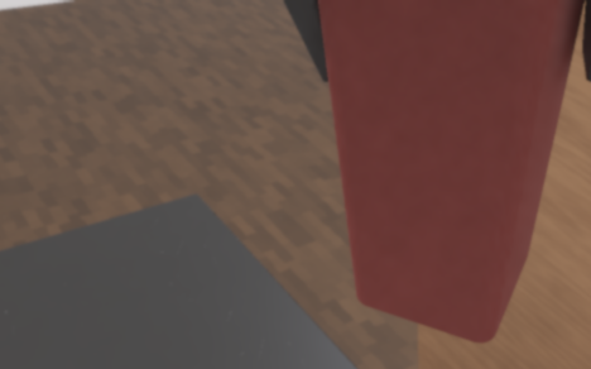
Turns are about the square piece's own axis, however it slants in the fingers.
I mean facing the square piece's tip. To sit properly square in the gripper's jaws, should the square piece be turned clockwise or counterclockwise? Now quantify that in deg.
18 deg clockwise
